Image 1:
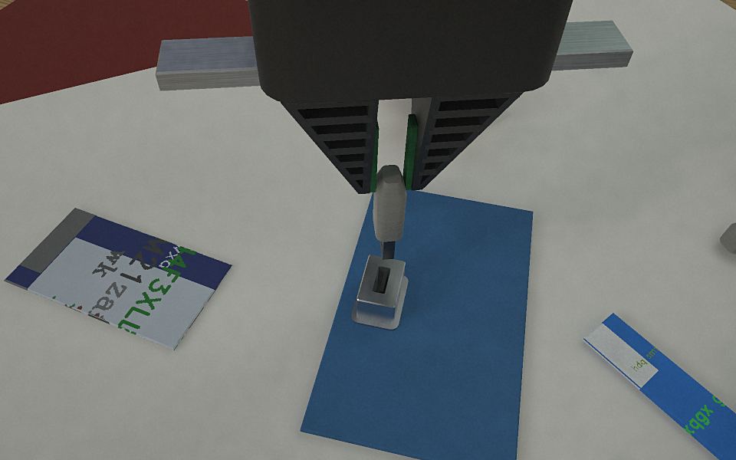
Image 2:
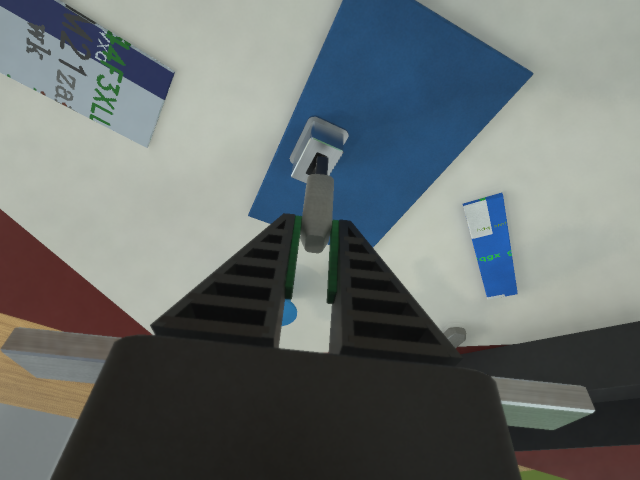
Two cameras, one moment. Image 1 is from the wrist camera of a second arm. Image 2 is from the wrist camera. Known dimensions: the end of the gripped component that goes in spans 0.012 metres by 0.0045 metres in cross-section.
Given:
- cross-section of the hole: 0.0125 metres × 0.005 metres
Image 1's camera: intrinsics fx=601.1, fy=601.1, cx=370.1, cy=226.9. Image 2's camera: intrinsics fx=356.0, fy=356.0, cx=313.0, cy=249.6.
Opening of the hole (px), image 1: [381, 279]
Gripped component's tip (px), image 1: [386, 247]
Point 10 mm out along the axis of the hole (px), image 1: [382, 264]
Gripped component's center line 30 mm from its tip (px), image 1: [389, 194]
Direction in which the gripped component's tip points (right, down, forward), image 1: [-0.02, 0.64, 0.77]
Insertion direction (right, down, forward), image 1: [-0.02, 0.64, 0.77]
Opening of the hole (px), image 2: [316, 165]
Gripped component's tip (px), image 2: [321, 169]
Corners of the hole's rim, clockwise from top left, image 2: [317, 151], [327, 156], [315, 177], [305, 173]
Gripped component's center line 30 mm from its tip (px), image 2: [316, 222]
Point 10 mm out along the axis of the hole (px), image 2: [314, 179]
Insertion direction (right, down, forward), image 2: [0.07, -0.76, 0.65]
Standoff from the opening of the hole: 11.7 mm
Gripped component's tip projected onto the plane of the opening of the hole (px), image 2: [322, 152]
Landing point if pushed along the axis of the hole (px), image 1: [384, 265]
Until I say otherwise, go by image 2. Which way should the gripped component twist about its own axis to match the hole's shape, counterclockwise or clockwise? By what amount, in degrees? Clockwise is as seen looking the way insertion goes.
Clockwise, 19°
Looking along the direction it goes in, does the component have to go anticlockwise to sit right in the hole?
No
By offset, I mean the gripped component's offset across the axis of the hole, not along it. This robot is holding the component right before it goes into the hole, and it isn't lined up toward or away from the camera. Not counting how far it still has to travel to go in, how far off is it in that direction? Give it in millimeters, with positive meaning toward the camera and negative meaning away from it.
+6.8 mm
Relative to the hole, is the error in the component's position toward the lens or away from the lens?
Toward the lens
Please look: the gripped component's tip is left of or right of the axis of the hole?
Right
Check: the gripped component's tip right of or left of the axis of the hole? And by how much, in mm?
Right, 2.3 mm
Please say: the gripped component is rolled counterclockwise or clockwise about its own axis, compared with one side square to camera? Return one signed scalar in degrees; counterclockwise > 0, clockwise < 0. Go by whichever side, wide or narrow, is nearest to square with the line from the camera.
-2
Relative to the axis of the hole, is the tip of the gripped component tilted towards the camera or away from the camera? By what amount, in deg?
0°
